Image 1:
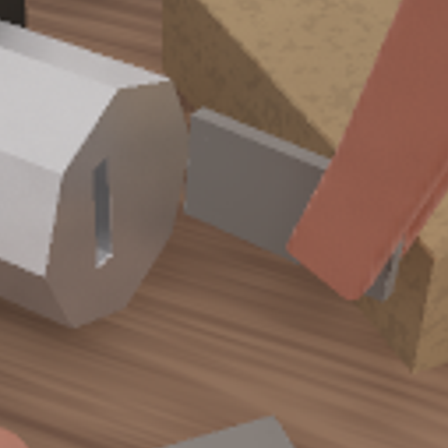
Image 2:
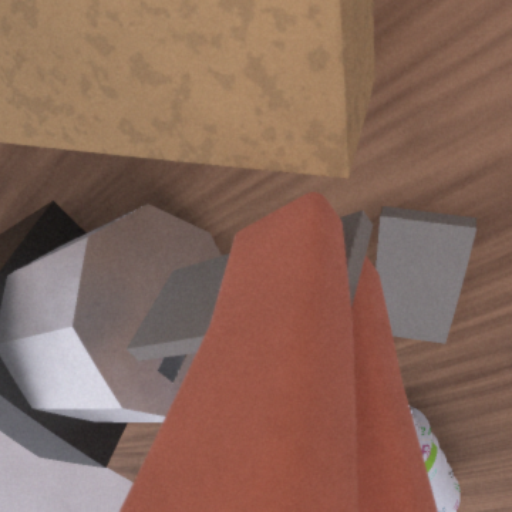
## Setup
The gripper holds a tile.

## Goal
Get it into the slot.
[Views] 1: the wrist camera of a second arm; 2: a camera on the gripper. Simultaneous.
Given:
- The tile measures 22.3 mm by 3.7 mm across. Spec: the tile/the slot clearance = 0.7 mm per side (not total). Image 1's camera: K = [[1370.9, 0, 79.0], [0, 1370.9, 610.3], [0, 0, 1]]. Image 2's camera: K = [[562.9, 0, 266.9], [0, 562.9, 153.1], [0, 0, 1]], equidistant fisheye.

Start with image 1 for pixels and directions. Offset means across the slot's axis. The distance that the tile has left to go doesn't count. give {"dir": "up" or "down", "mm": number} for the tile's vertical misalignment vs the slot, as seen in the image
{"dir": "up", "mm": 15.9}

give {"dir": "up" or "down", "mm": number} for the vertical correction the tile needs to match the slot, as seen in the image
{"dir": "down", "mm": 15.9}

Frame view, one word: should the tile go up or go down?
down

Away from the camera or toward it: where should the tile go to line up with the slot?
Toward it

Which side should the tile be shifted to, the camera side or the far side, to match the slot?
The camera side, 7.2 mm.

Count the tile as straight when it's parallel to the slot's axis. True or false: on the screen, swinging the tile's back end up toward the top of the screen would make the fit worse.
False

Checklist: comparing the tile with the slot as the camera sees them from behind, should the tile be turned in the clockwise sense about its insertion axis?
No
